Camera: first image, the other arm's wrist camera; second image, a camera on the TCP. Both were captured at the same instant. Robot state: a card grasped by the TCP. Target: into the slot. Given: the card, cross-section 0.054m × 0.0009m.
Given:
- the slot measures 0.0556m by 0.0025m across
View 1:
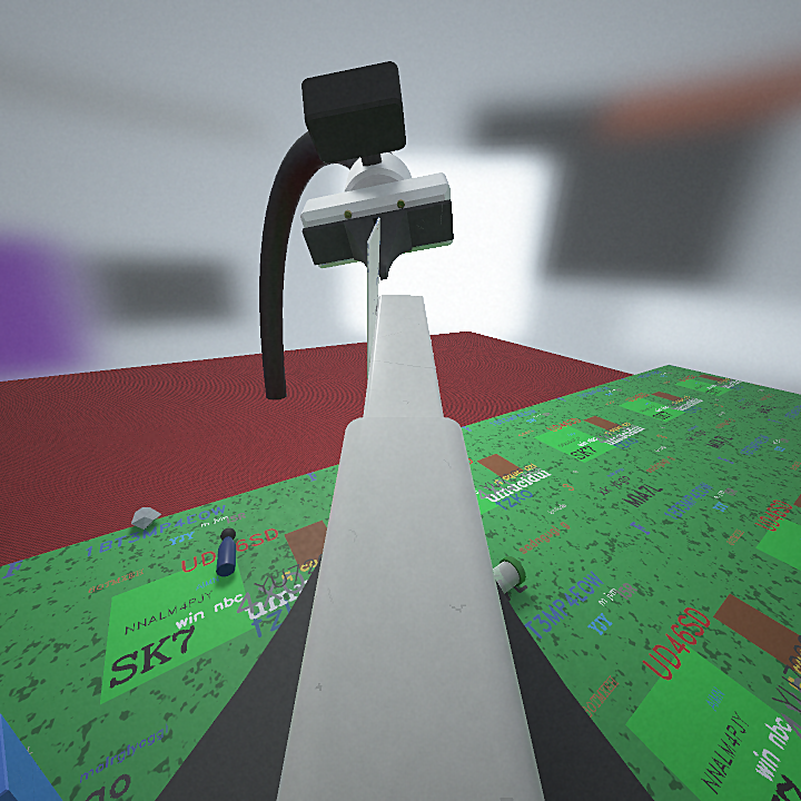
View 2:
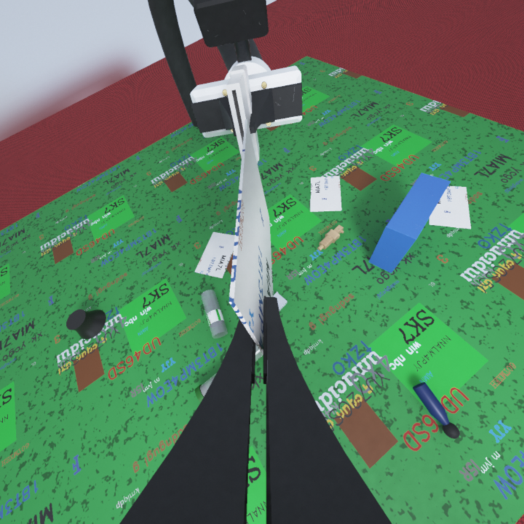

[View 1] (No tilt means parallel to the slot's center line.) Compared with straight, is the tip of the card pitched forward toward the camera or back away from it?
The tip is pitched forward toward the camera.
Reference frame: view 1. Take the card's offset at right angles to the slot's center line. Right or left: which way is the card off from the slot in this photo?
It's off to the left.
